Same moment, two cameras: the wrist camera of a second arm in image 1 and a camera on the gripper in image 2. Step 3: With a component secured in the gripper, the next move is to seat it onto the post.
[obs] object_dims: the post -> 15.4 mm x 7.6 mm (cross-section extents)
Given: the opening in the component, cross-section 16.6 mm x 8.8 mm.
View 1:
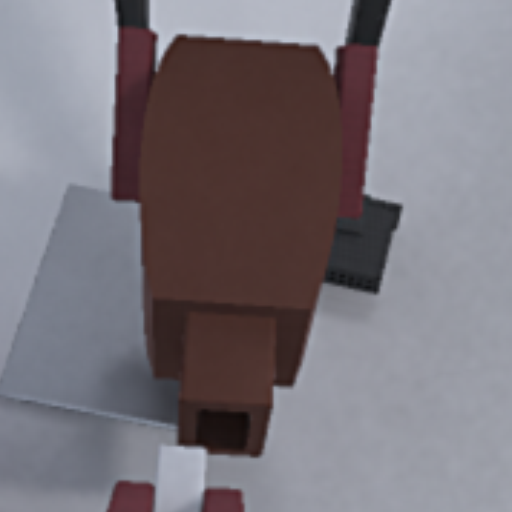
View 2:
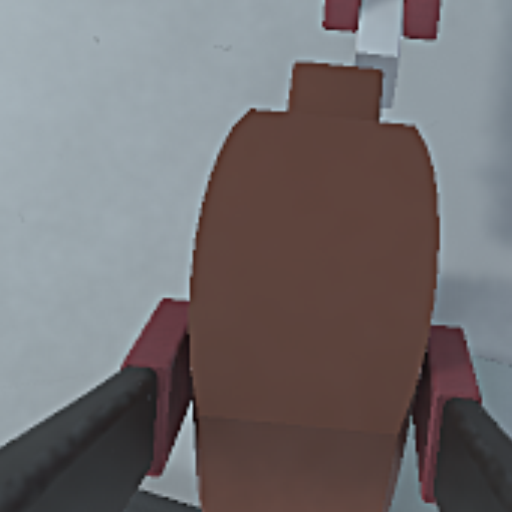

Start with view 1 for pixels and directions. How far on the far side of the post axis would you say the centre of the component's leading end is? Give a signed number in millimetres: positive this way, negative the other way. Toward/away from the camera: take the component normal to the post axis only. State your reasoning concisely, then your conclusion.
View 1: leading end at (222, 430), post at (181, 470)
View 2: leading end at (334, 111), post at (374, 81)
Let g be the gap along the axis, d the offset away from view 1's camera, and s the offset to the right in view 1
s ≈ 6.3 mm
In view 1 it looks 7.2 mm out along the axis: 0.87 g - 0.49 d + 0.01 s = 7.2
In view 2 it looks 5.8 mm out along the axis: 0.8 g + 0.6 d - 0.01 s = 5.8
Solving: g = 7.8 mm, d = -0.7 mm
Final answer: -0.7
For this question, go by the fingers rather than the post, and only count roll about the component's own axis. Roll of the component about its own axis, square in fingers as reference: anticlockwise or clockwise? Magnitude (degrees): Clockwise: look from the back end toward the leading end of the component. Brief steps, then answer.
Across its leading end, its midline runs from (177, 427) to (267, 433)
Square in the fingers, that would run from (177, 427) to (267, 433)
So it's rolled about 0°
Final answer: 0°
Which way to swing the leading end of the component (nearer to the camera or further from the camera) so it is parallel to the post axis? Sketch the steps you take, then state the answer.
Leading end at (222, 430)
50 mm back along its center line: (237, 180)
If it were straight, that would be at (236, 206)
The difference has a component of 28.0 px nearer to the camera
At about 3.7 px/mm, that's 28.0 / 3.7 = 7.6 mm
Its back end leans asin(7.6 / 50) = 9° that way, so its leading end points further from the camera
Final answer: nearer
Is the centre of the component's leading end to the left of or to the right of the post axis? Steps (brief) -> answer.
Leading end at (222, 430), post at (181, 470)
Gap along the axis ≈ 7.8 mm
Pushed straight on, it lands at (219, 471)
Its miss has a component of 38.6 px to the right
Scale that way ≈ 6.15 px/mm
Offset = 38.6 / 6.15 = 6.3 mm
Final answer: right
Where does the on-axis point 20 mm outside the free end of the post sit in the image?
(189, 369)
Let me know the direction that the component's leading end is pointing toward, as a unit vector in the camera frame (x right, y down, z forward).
[-0.05, 0.91, -0.40]
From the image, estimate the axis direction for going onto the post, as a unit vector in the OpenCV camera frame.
[-0.05, 0.84, -0.54]
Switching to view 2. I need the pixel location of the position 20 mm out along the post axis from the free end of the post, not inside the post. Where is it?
(365, 177)
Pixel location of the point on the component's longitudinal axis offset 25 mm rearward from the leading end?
(322, 224)
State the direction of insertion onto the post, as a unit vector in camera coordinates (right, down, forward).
[0.08, -0.85, 0.51]
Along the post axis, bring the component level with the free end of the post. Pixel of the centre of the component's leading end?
(339, 75)
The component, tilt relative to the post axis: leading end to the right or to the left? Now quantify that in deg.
0°
